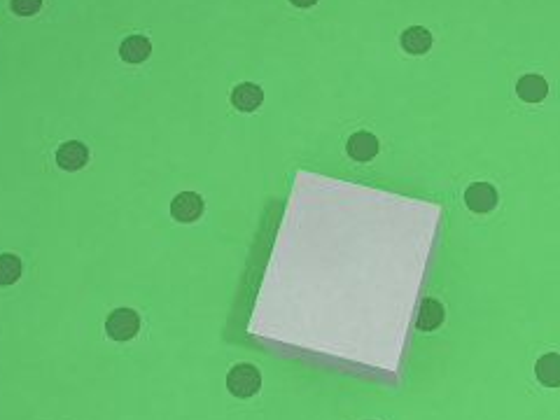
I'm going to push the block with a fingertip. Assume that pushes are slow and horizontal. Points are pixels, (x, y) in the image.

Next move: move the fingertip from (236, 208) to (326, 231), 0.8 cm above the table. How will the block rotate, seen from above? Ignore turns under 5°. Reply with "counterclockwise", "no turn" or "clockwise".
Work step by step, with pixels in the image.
In the image, it goes mostly right.
The center of mass is at (350, 283). Projected to the push's height, it's at (352, 290).
The push's line passes above the center of mass.
Pushing right, above the center of mass, turns it clockwise.
Answer: clockwise
